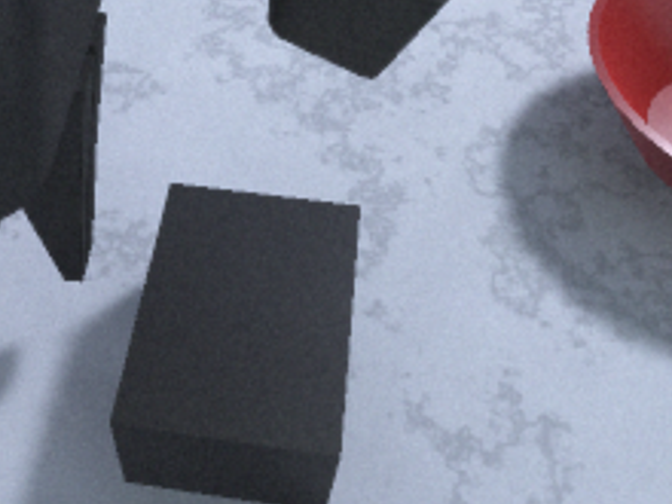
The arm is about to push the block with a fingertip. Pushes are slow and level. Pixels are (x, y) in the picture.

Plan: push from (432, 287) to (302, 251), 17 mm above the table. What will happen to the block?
It slides, and turns counterclockwise by about 20° (seen from above).
